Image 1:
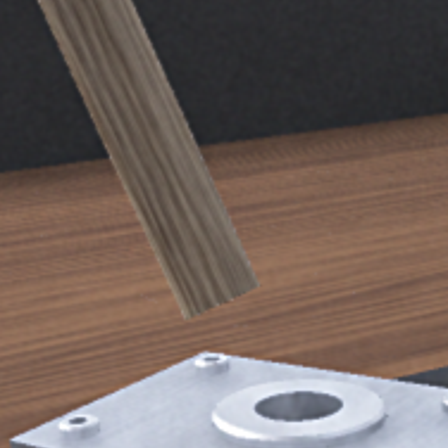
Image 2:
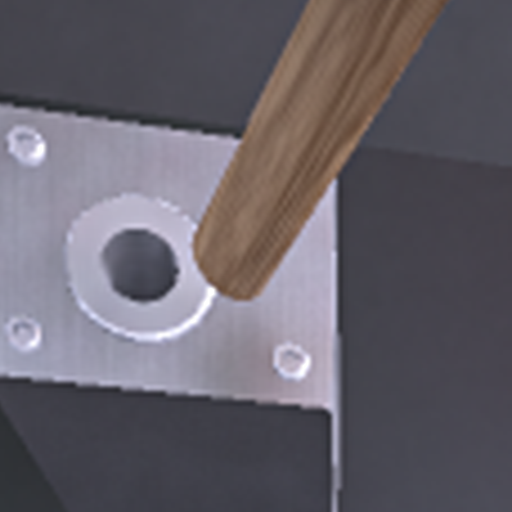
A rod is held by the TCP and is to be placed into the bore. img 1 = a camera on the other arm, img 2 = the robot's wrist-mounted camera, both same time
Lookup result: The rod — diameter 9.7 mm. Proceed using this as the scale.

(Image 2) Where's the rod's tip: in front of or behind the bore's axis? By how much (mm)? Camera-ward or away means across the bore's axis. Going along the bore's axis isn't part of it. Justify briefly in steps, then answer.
Image 2: tip at [230, 261], bore at [140, 265]
Image 1: tip at [222, 303], bore at [298, 405]
Let g be the gap along the axis, d the offset away from image 2's camera, and s the offset to the right in image 2
s ≈ 11.4 mm
In image 2 it looks -1.2 mm out along the axis: 0.57 g + 0.82 d - 0.05 s = -1.2
In image 1 it looks 12.5 mm out along the axis: 0.94 g - 0.32 d + 0.11 s = 12.5
Solving: g = 9.5 mm, d = -7.3 mm
Answer: 7.3 mm in front
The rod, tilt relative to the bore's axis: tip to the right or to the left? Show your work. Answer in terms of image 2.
Tip at [230, 261]
30 mm back along its center line: [326, 90]
If it were straight, that would be at [192, 52]
The difference has a component of 125.5 px to the right
At about 10.01 px/mm, that's 125.5 / 10.01 = 12.5 mm
Its tail end leans asin(12.5 / 30) = 25° that way, so its tip points to the left
Answer: left
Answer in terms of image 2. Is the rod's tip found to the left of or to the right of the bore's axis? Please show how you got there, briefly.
Tip at [230, 261], bore at [140, 265]
Gap along the axis ≈ 9.4 mm
Pushed straight in, it lands at [238, 308]
Its miss has a component of 86.1 px to the right
Scale that way ≈ 7.56 px/mm
Offset = 86.1 / 7.56 = 11.4 mm
Answer: right
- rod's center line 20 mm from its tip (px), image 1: [150, 145]
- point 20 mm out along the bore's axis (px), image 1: [290, 227]
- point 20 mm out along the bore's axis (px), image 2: [103, 147]
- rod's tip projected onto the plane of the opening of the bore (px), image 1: [228, 379]
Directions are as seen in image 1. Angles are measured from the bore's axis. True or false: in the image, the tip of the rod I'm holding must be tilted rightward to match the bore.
False
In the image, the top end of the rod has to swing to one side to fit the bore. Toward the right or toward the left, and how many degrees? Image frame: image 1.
Toward the right, 21°
